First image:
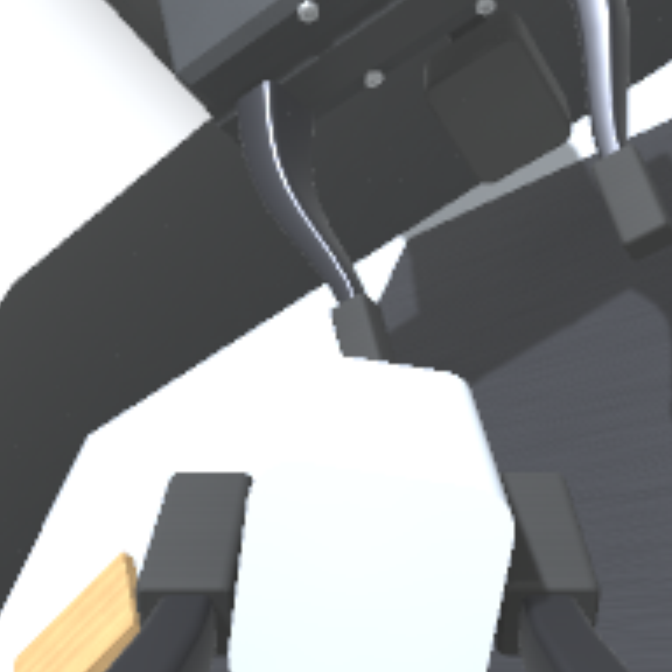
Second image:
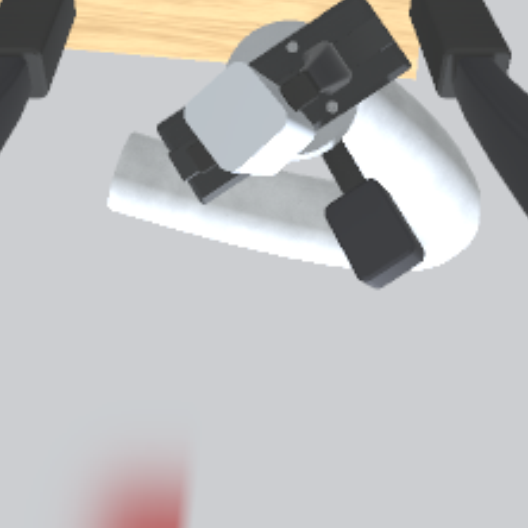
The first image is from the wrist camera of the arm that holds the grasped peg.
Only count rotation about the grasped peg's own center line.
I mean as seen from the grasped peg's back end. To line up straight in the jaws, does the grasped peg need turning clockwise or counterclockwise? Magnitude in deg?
counterclockwise, 9 degrees
